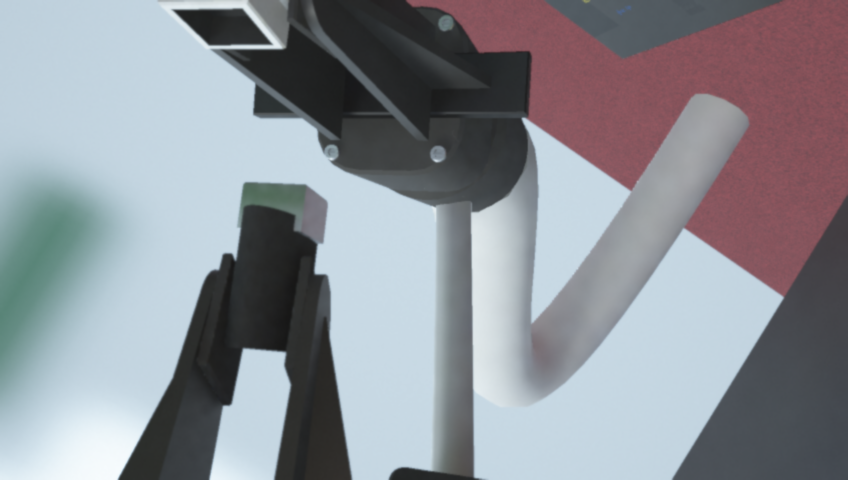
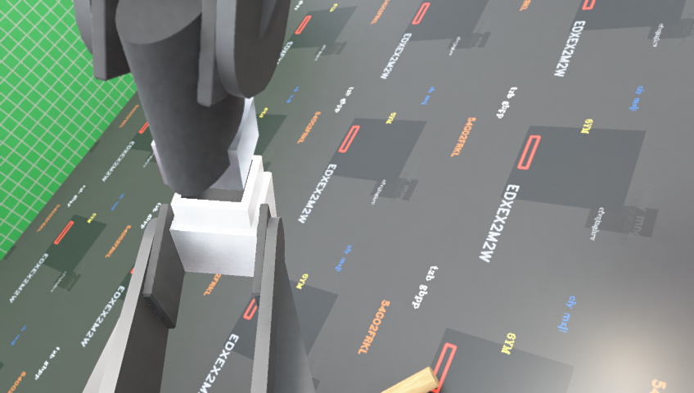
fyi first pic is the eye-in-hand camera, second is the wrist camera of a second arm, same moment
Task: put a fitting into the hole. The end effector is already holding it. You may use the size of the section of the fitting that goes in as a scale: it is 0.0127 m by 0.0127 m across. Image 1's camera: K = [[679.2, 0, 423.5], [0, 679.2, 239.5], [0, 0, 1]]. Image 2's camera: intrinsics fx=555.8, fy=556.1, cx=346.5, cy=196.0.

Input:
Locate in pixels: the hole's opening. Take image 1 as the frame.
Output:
(224, 28)
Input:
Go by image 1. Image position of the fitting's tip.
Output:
(287, 191)
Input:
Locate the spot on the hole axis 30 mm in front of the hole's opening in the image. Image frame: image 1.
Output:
(199, 190)
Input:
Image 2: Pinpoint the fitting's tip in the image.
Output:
(214, 161)
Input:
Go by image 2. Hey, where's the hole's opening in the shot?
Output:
(217, 178)
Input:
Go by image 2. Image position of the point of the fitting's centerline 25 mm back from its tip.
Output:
(183, 27)
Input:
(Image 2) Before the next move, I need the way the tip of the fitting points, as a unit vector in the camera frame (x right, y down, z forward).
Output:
[-0.02, 0.66, 0.75]
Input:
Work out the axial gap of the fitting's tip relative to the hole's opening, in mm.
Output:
25 mm
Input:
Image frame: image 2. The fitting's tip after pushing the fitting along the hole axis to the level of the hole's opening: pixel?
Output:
(233, 249)
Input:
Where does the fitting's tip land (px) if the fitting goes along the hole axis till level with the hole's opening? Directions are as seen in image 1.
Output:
(302, 73)
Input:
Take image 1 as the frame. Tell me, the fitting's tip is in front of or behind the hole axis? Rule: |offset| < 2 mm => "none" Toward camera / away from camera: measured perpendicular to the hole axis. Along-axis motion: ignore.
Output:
Behind
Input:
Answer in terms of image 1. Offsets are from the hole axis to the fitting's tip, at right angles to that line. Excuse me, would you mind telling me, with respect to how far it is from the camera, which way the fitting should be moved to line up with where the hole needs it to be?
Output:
Nearer the camera
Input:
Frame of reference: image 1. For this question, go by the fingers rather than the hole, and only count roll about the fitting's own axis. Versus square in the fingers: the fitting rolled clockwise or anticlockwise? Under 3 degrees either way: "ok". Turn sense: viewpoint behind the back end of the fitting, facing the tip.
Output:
Anticlockwise
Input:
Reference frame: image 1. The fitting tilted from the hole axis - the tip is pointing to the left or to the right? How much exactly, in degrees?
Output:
0 degrees
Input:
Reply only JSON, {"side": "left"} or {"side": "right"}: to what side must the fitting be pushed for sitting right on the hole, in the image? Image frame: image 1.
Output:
{"side": "left"}
